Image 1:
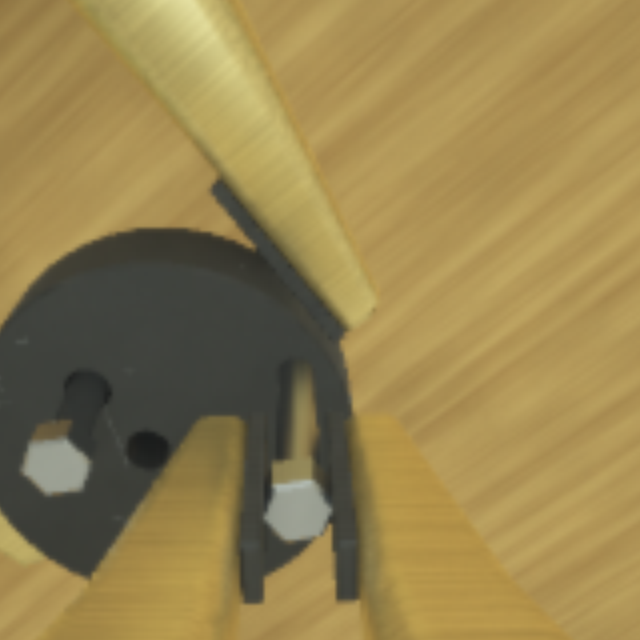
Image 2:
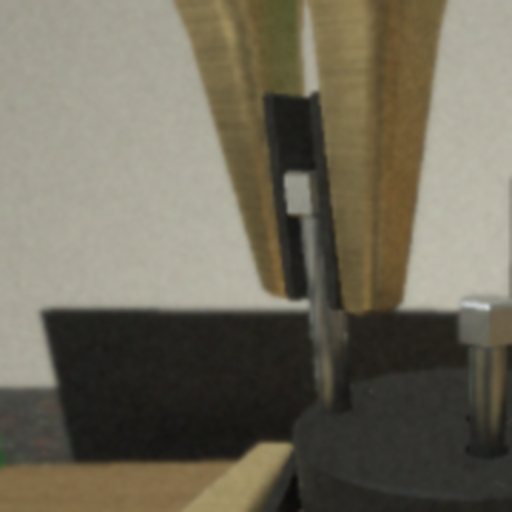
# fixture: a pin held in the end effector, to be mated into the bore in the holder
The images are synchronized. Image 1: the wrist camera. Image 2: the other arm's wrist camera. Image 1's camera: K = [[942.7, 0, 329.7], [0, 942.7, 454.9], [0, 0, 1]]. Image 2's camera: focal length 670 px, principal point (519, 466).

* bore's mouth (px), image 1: (148, 450)
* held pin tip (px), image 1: (295, 374)
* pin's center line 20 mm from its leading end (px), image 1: (296, 440)
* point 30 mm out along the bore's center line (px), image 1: (117, 569)
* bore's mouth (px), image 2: (486, 419)
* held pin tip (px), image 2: (336, 409)
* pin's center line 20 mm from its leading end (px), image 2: (325, 289)
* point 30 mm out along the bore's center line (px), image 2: (488, 229)
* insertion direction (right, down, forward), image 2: [-0.03, 0.91, 0.42]
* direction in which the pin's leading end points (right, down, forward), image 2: [-0.03, 0.91, 0.42]
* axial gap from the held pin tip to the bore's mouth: 0 mm
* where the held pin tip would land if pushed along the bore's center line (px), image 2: (336, 409)
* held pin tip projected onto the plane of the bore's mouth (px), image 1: (295, 373)
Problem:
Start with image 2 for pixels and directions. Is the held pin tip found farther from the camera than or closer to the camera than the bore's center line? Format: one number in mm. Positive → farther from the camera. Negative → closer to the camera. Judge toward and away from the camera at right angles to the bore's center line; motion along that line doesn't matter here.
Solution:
7
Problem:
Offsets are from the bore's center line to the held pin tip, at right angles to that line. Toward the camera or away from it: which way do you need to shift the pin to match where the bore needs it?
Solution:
Toward
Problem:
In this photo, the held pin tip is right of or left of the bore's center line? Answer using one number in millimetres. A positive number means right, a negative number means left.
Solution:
-25
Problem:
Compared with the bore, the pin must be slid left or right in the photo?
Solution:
Right
